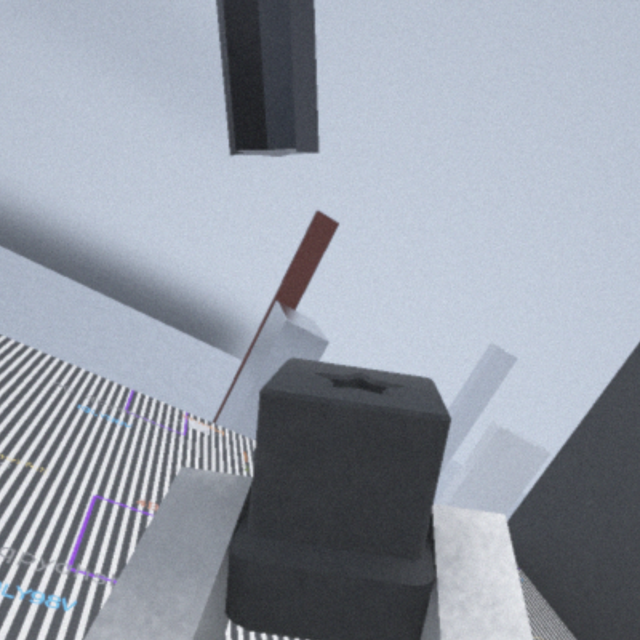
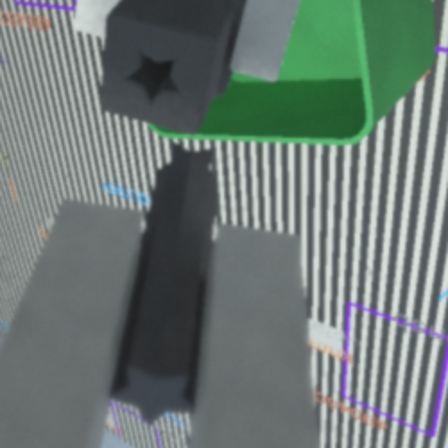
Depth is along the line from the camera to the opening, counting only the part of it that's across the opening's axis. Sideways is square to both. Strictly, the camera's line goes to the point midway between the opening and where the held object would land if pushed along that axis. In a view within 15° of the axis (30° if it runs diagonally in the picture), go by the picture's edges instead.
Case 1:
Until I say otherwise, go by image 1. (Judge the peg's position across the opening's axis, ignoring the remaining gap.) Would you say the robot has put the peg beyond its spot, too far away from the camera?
Yes

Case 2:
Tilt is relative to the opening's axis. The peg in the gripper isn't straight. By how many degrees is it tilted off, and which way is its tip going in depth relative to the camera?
4°, tip away from the camera

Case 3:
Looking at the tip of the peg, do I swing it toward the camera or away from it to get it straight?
Toward

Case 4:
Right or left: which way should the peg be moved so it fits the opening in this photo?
right

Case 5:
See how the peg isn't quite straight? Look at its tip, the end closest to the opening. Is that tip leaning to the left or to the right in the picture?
Right
